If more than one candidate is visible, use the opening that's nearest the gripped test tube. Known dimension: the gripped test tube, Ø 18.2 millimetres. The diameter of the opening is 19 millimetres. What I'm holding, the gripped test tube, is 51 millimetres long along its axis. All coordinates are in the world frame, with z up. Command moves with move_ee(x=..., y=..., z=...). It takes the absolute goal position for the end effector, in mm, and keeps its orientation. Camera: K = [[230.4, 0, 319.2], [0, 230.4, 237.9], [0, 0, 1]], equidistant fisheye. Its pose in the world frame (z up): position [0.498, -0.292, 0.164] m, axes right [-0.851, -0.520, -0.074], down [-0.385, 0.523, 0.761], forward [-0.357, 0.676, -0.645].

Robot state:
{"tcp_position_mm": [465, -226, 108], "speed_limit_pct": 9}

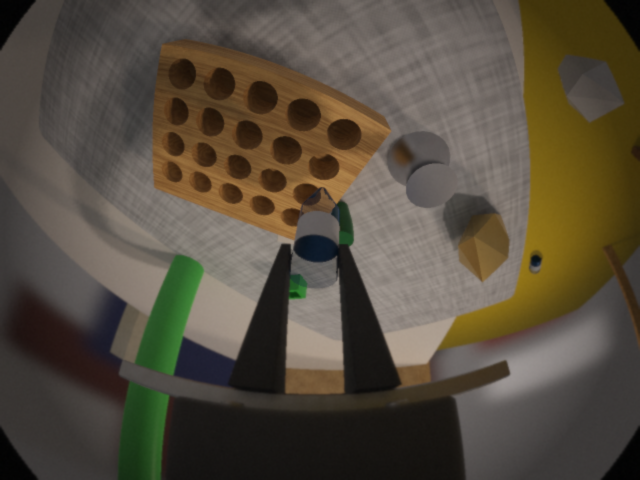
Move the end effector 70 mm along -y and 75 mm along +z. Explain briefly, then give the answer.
Now at [465, -226, 108]
Move by [0, -70, 75]
x: 465 + 0 = 465
y: -226 - 70 = -296
z: 108 + 75 = 183
So: move_ee(x=465, y=-296, z=183)
